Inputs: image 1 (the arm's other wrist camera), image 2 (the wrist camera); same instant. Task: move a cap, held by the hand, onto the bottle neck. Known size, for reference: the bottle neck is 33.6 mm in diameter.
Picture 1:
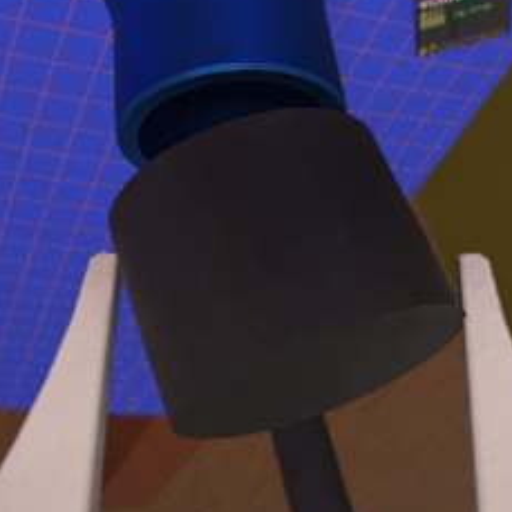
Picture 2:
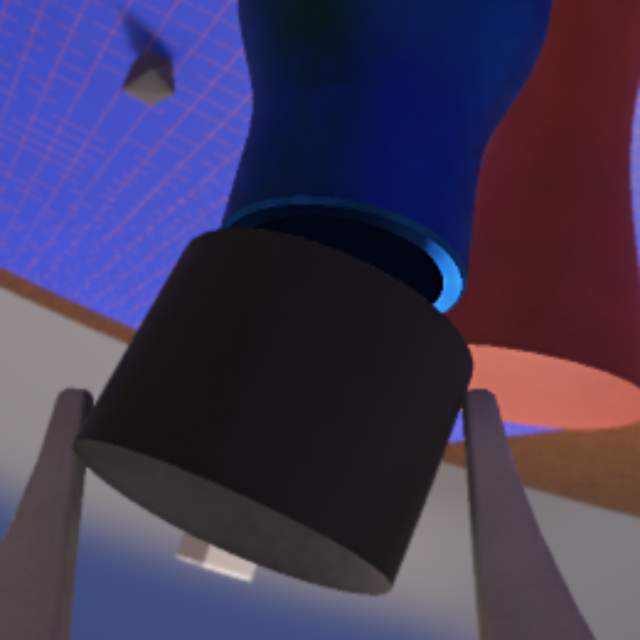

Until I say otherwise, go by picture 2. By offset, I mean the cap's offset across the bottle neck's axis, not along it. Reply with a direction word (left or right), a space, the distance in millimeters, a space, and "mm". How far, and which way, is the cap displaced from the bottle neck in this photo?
left 1 mm

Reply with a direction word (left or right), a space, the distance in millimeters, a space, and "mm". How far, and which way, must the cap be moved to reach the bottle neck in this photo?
right 1 mm

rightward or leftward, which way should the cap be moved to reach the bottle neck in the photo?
rightward

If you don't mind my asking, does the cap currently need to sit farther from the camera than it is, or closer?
farther

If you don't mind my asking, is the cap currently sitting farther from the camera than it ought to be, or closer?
closer

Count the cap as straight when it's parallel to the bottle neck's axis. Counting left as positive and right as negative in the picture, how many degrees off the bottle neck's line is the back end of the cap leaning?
12°
